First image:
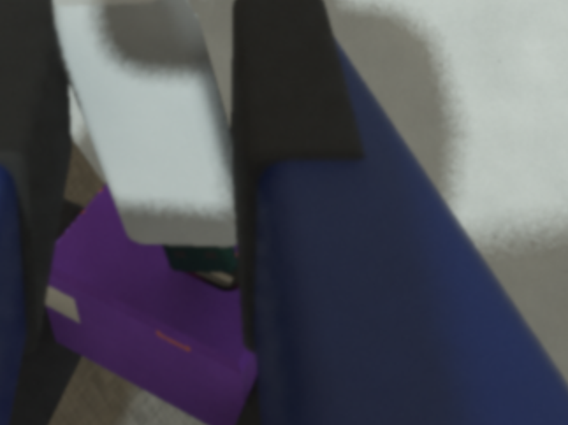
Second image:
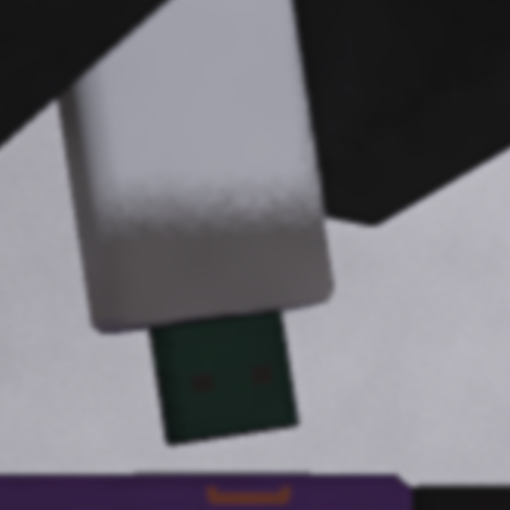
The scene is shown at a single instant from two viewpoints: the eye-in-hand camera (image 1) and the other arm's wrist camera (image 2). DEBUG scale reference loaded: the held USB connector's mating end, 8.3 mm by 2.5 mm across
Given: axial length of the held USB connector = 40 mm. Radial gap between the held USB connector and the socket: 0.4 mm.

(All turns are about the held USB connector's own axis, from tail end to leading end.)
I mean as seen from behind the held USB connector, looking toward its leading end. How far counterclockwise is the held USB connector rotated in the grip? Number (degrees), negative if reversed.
-13.5
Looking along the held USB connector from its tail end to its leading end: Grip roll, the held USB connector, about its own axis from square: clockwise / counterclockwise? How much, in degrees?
Clockwise, 13.5°
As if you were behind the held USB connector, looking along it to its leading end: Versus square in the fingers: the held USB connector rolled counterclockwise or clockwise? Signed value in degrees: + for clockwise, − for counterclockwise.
13.5
